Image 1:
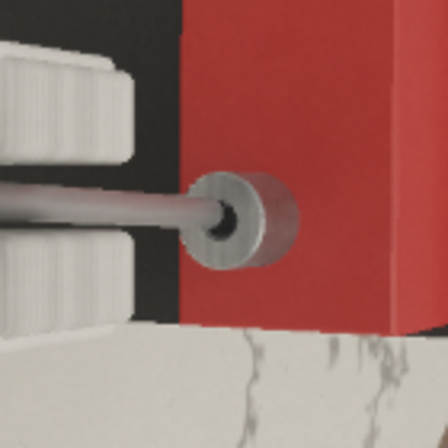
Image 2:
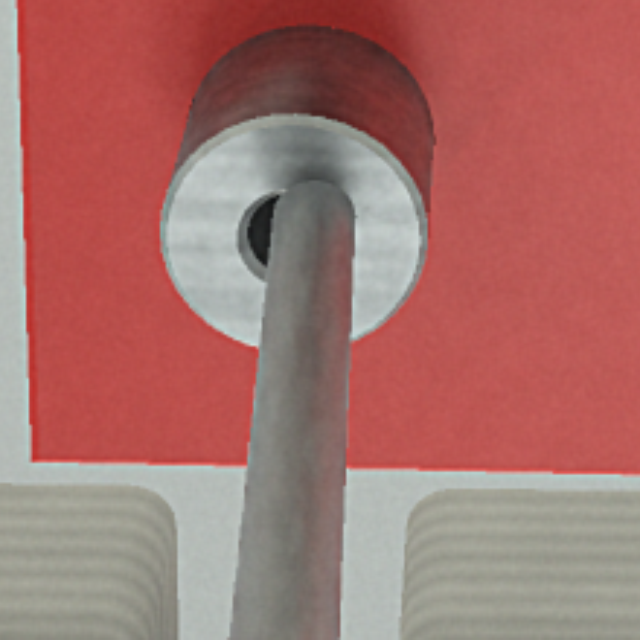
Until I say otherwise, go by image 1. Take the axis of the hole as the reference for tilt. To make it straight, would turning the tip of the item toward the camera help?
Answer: Yes
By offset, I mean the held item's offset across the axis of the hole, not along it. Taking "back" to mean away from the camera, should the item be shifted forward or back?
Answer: forward
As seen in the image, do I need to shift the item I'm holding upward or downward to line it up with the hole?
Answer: downward
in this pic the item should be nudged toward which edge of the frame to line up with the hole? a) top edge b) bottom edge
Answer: b
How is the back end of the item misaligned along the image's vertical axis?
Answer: Tilted up
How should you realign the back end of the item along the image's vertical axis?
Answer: Tilt it down
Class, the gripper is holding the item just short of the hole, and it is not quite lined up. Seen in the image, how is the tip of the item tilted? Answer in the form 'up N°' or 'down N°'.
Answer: down 2°
